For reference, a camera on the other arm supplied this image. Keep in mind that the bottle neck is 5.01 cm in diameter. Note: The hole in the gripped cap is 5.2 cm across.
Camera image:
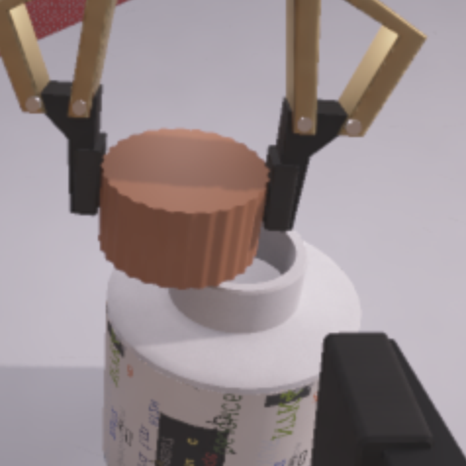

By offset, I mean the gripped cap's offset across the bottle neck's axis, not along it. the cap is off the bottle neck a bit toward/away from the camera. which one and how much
toward, 10.6 mm

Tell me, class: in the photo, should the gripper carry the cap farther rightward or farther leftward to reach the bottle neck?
It should carry it farther rightward.

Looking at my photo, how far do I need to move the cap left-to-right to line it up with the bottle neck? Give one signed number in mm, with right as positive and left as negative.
+22.5 mm

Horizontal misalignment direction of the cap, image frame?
left

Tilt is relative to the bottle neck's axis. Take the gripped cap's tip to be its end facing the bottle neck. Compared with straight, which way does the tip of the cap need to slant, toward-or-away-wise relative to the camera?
Away from the camera

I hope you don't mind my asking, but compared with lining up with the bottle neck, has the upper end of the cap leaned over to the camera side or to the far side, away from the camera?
Far side

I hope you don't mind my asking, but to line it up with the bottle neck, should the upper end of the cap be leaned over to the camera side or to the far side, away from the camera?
Camera side
